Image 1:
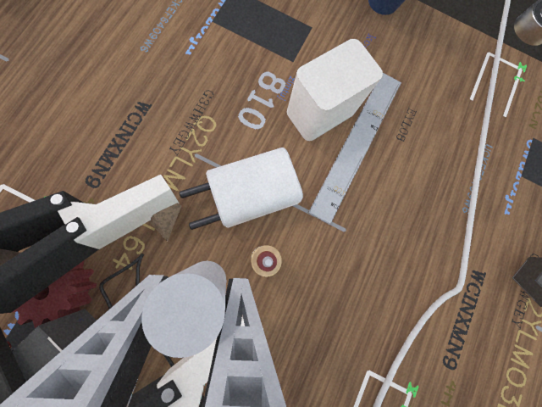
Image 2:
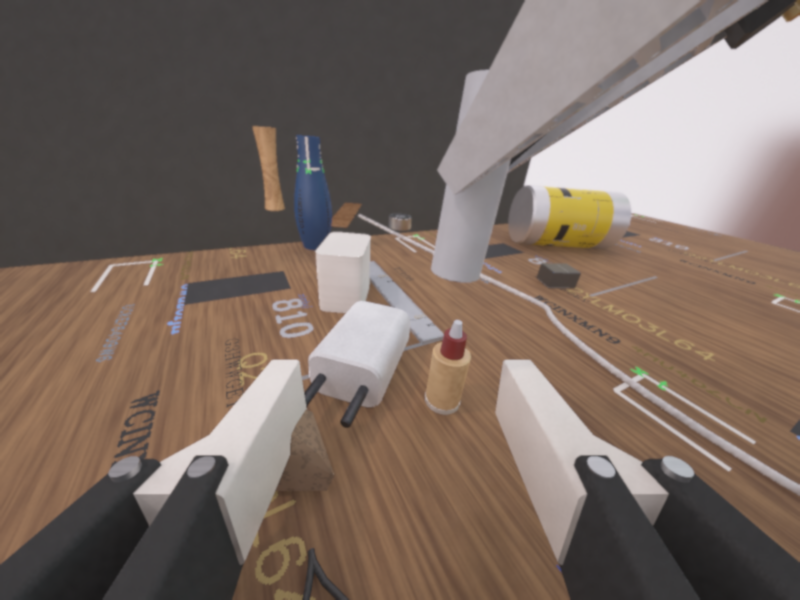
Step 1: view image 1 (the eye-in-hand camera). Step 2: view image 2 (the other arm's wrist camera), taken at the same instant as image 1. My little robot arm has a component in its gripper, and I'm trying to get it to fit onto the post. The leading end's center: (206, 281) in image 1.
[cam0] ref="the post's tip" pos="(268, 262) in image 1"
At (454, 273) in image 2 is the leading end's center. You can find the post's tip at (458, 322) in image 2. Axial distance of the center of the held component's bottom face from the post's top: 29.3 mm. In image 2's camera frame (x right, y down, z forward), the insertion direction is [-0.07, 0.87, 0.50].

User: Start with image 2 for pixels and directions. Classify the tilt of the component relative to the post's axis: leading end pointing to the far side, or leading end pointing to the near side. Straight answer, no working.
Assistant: Near side

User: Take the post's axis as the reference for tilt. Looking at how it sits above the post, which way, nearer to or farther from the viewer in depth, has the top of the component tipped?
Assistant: Away from the viewer

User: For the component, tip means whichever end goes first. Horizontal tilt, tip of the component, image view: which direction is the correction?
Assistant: Right

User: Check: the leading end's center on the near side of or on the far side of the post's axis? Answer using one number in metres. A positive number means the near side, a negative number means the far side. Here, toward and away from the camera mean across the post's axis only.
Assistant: 0.022
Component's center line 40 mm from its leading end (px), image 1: (187, 310)
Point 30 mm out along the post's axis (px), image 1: (274, 267)
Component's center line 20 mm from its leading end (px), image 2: (472, 195)
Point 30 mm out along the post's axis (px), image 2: (473, 247)
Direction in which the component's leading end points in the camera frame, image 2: [-0.13, 0.89, 0.43]
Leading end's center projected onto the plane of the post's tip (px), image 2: (439, 357)
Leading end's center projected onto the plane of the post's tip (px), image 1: (217, 272)

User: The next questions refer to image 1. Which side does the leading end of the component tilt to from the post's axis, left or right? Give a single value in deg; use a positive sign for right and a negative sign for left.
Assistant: -5

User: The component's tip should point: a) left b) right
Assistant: b

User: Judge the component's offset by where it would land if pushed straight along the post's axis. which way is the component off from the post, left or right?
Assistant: left

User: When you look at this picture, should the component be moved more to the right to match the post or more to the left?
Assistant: right
